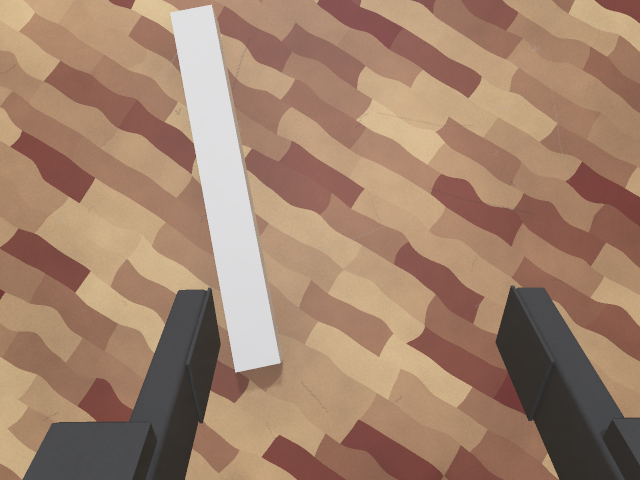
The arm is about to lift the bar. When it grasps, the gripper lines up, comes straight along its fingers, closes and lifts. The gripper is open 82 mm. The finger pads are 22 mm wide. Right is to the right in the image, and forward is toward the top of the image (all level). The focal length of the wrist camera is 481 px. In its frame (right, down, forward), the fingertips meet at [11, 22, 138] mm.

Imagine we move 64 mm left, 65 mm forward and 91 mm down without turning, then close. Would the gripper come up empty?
No.

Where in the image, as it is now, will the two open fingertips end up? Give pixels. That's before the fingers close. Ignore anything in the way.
[128, 173] and [296, 171]

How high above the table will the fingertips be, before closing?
12 mm

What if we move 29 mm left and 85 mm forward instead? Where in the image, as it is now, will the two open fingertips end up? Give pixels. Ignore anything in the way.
[129, 37] and [397, 35]

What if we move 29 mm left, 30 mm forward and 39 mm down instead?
[163, 230] and [382, 229]

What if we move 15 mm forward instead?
[217, 264] and [500, 262]

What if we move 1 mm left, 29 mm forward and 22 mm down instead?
[228, 227] and [470, 225]

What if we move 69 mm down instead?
[250, 309] and [441, 308]

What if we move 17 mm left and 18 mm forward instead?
[159, 254] and [441, 252]

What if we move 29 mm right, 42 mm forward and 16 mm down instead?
[316, 186] and [564, 184]
